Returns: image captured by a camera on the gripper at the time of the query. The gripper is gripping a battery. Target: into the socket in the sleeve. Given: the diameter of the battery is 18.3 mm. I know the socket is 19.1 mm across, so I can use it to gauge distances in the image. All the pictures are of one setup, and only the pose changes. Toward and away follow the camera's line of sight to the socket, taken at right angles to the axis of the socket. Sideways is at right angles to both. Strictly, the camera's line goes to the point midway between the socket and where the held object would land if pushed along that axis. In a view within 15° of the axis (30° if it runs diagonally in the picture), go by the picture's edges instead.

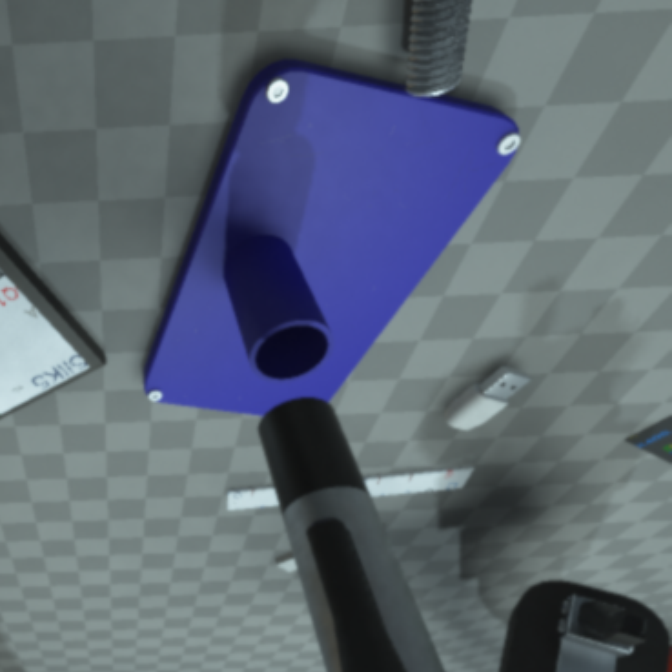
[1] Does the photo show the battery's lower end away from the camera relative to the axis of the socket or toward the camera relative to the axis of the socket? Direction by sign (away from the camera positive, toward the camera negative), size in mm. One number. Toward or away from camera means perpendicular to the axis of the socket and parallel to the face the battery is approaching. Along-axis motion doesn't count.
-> 0

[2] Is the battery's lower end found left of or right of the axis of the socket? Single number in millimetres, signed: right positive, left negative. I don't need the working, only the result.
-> -5

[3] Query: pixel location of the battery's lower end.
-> (295, 422)

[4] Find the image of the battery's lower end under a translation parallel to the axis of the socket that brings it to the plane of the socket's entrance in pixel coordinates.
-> (273, 360)

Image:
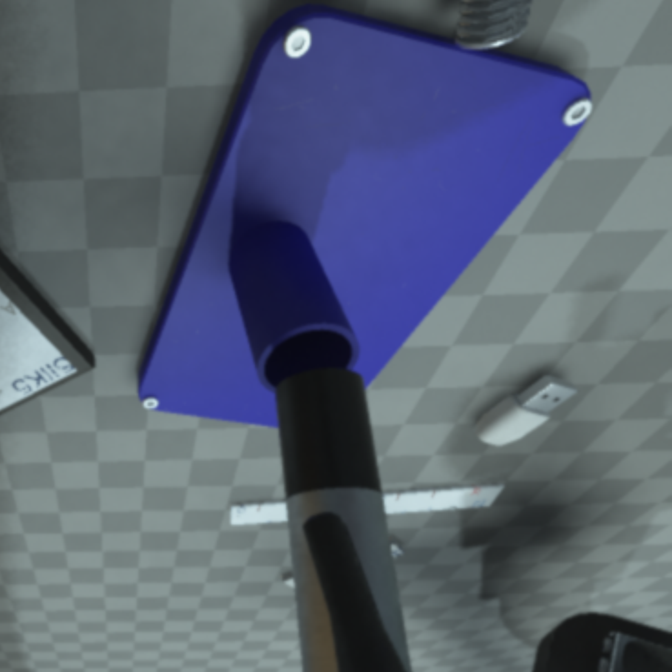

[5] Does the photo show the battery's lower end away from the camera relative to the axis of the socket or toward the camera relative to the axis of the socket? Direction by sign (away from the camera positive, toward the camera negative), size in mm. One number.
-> 3

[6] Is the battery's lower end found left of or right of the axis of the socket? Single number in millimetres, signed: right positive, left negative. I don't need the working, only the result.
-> 0

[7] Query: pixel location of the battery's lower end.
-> (317, 385)

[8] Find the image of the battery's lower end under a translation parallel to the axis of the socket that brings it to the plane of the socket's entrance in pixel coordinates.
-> (311, 369)

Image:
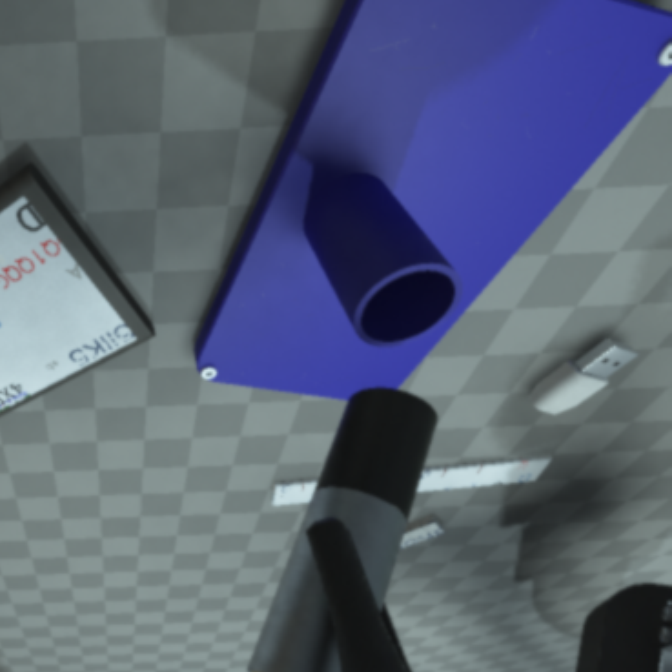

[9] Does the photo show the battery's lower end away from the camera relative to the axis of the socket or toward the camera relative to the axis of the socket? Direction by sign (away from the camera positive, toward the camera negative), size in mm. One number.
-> 11

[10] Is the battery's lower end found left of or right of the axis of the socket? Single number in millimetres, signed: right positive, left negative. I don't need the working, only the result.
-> -13

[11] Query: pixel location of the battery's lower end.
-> (391, 411)

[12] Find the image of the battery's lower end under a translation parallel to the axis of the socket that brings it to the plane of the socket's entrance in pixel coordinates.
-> (367, 364)

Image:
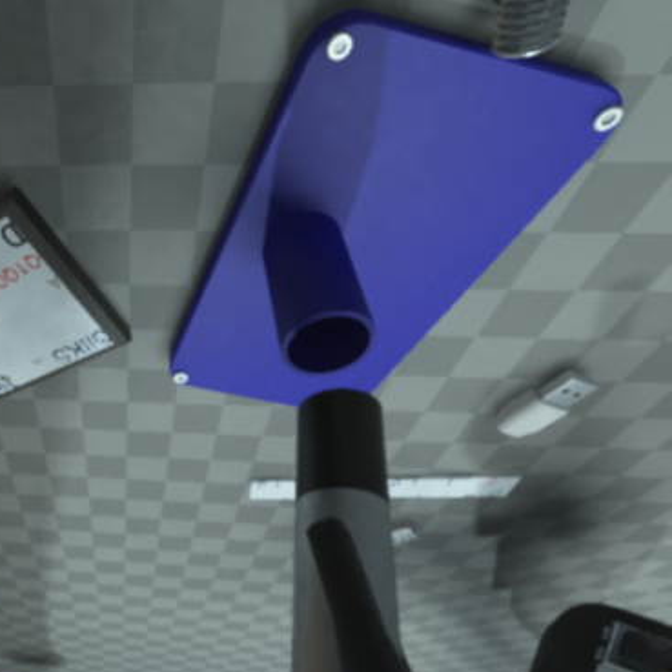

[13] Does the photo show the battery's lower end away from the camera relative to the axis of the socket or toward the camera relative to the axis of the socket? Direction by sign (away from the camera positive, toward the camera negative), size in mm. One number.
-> 6

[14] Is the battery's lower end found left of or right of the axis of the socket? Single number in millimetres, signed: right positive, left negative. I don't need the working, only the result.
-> -1

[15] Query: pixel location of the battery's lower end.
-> (338, 411)

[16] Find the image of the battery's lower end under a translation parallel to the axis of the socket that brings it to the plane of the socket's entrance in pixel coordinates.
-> (326, 363)

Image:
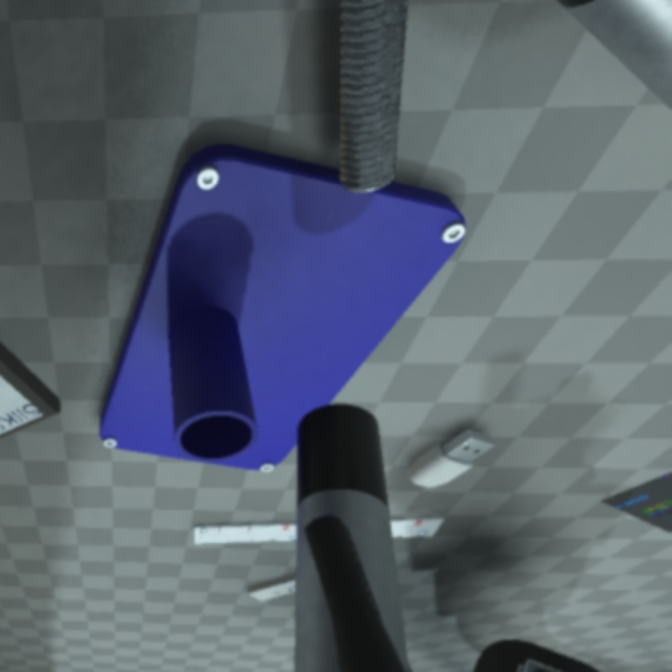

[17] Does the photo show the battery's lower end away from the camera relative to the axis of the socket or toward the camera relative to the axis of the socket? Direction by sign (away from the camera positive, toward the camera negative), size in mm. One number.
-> 0

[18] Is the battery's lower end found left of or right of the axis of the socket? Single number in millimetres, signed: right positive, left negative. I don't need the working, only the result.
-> 29

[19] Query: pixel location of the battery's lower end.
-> (336, 429)

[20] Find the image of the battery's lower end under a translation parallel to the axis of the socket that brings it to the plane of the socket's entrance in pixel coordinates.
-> (332, 414)

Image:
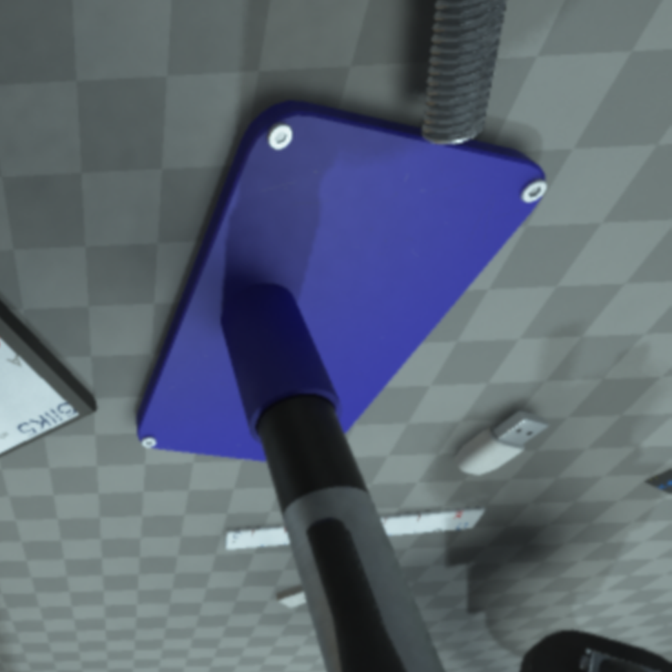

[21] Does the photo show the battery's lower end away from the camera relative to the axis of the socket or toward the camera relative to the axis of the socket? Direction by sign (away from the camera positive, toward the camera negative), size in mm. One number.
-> 0

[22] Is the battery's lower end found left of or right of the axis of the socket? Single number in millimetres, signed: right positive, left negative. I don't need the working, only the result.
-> 0

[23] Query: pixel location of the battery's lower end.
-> (295, 422)

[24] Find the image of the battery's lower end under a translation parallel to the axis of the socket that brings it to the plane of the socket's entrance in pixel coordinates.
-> (295, 420)

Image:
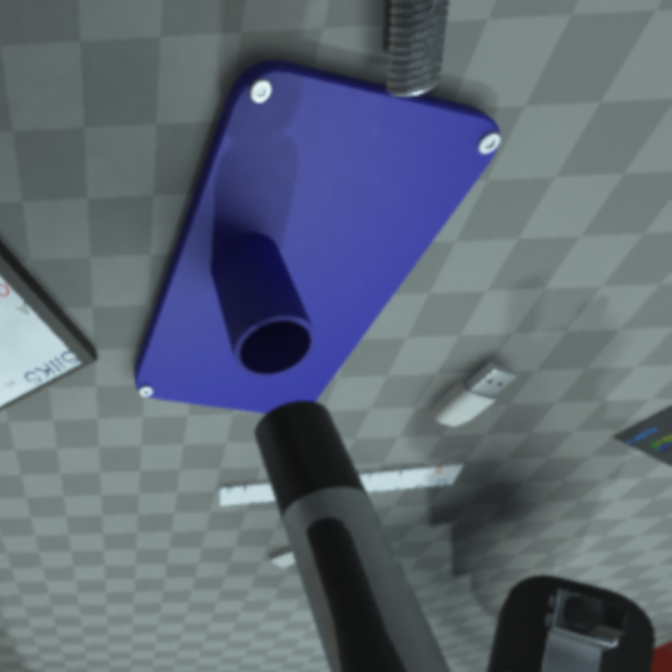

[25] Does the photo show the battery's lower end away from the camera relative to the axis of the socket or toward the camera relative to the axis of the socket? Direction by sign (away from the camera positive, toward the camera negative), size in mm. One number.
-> 2

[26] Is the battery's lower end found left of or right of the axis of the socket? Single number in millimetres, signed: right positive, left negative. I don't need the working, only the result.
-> -2

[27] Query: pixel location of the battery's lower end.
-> (291, 426)

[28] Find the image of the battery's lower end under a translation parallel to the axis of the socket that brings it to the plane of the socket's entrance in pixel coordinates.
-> (268, 355)

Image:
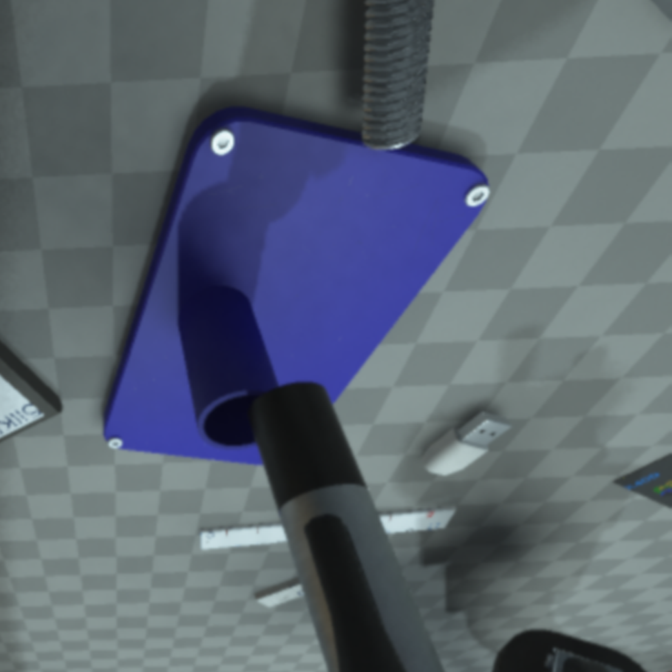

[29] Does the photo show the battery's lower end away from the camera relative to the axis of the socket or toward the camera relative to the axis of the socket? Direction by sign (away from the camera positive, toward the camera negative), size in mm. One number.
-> -4

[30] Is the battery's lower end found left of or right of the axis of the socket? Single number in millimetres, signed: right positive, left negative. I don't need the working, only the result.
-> 11

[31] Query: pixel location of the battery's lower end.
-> (286, 404)

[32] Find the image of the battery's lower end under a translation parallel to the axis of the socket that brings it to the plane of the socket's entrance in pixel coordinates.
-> (284, 397)
